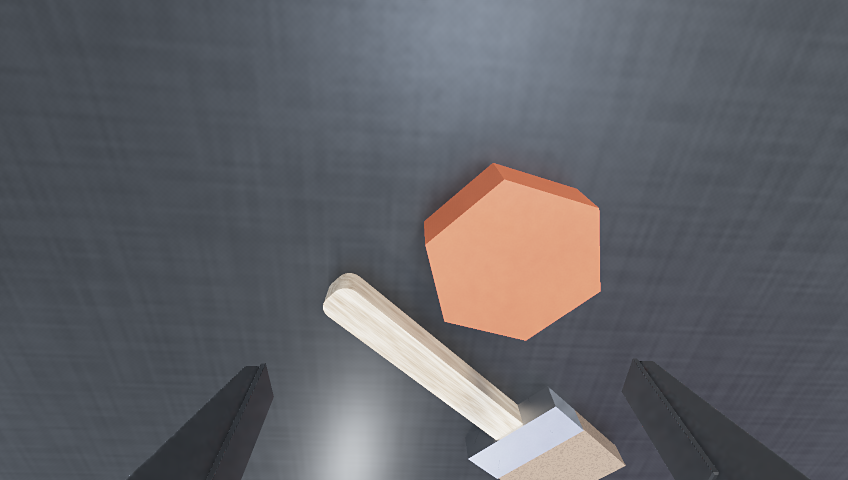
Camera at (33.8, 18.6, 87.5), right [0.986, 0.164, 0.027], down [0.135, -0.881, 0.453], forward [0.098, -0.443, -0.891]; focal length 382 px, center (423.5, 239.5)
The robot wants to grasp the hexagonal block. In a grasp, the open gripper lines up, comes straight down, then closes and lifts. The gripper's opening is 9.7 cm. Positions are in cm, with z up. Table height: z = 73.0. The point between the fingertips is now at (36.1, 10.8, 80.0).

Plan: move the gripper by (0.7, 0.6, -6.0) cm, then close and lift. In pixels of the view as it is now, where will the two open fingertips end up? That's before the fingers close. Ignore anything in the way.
(338, 255) and (576, 253)

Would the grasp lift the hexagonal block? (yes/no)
no
